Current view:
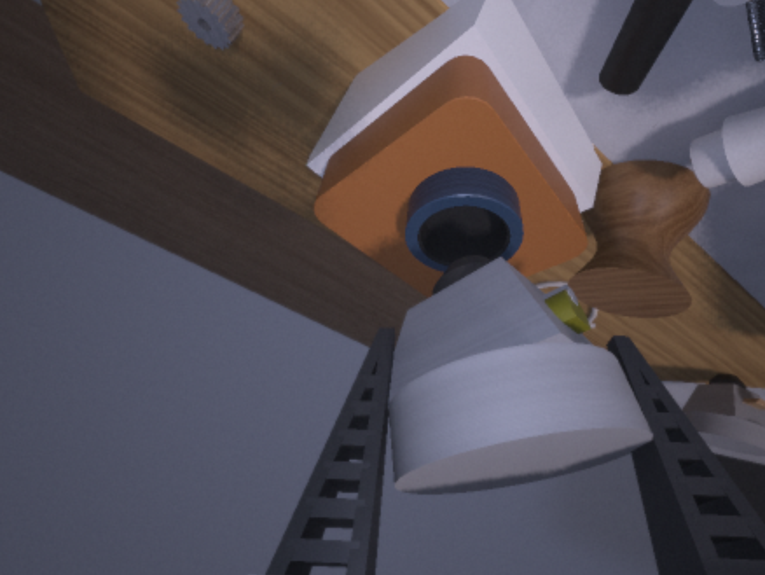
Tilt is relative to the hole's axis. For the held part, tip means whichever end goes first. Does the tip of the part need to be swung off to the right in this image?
Yes.
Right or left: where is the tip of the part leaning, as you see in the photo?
left
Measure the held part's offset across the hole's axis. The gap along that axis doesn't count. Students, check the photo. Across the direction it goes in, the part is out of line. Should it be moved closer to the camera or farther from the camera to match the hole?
Closer
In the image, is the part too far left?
No
